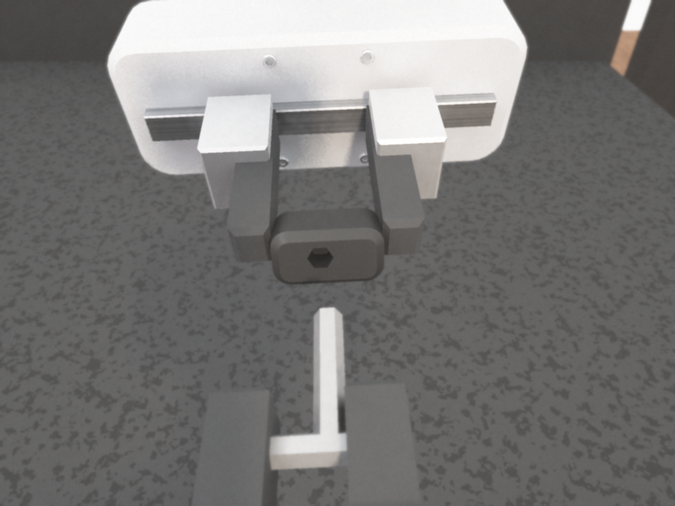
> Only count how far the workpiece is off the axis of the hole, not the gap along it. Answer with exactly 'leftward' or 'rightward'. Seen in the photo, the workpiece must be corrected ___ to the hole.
leftward

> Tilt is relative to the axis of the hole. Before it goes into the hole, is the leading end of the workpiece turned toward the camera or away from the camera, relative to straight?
toward

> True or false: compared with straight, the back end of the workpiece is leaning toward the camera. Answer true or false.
false

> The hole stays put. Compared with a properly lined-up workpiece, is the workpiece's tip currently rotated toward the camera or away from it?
The tip is rotated 18° toward the camera.

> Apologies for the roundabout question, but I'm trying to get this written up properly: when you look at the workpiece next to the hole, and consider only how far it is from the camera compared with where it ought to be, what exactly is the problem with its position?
It's too far from the camera

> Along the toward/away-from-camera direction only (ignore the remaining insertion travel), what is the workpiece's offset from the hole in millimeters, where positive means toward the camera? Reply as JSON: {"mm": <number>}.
{"mm": -1}
